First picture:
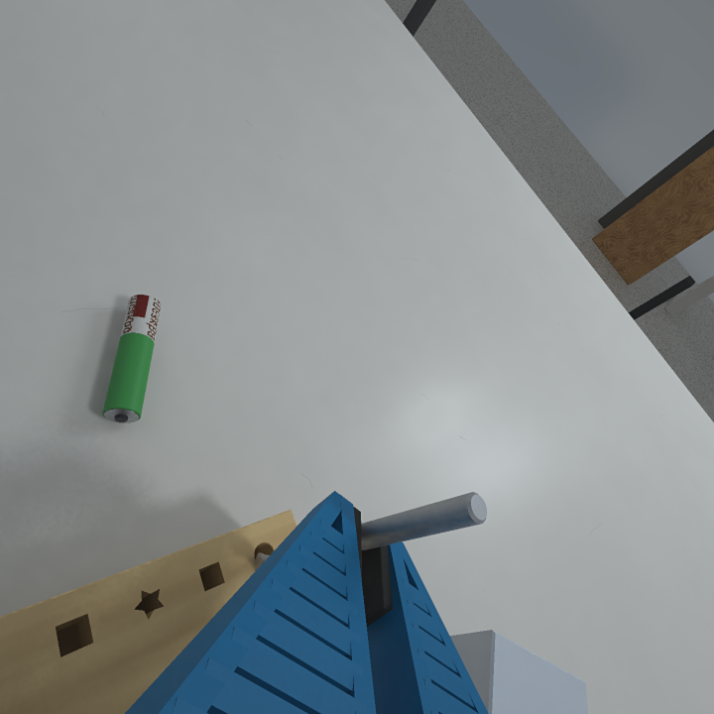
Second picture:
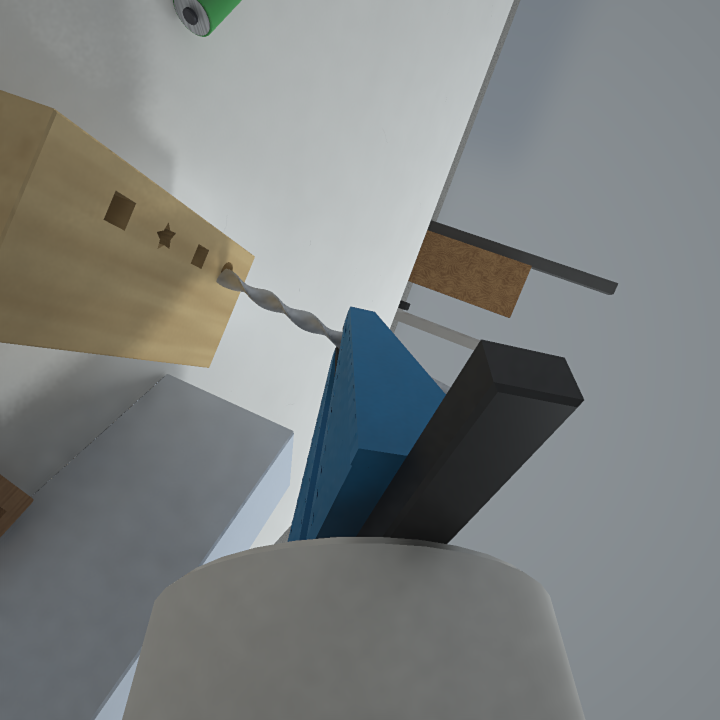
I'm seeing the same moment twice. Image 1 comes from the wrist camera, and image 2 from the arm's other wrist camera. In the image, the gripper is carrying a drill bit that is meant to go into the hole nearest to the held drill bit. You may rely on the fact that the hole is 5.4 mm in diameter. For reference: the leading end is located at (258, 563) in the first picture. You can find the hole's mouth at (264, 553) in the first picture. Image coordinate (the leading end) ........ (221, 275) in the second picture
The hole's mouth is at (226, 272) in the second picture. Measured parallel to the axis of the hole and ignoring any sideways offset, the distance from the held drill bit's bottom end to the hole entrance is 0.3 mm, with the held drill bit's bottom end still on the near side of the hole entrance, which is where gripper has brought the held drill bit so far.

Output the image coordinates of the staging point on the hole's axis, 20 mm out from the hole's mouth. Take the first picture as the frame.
(300, 534)
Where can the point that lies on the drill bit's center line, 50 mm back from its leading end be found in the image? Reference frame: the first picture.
(397, 527)
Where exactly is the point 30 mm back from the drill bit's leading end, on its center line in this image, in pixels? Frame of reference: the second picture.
(320, 328)
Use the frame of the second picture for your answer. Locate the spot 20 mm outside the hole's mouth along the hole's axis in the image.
(292, 298)
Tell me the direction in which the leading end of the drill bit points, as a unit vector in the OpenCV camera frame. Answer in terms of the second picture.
[-0.88, -0.47, 0.11]
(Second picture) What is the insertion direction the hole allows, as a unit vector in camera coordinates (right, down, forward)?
[-0.91, -0.37, 0.19]
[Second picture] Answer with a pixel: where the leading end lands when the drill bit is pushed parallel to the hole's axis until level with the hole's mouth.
(220, 275)
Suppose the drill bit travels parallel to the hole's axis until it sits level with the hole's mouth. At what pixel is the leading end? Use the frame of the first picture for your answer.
(258, 563)
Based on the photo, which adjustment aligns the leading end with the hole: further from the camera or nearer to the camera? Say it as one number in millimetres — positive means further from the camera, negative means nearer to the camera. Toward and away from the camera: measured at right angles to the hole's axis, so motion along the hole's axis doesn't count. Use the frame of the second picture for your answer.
+2.5
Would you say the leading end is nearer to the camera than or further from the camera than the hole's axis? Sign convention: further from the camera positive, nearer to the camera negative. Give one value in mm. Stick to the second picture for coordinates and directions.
-2.5
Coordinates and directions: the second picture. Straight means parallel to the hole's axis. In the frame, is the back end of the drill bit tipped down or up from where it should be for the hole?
down
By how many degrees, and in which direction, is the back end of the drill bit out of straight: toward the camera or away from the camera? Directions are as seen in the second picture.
4°, away from the camera
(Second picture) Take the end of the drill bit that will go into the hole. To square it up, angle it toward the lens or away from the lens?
Away from the lens
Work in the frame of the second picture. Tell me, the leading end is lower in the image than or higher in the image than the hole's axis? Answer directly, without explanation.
Lower
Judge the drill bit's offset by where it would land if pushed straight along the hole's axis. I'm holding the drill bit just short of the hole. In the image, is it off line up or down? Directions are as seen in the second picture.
down
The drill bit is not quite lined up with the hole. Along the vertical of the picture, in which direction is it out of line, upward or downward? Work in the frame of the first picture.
Downward
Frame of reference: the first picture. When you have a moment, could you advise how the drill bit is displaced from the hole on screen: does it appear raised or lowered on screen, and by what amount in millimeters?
Lowered, 1.4 mm
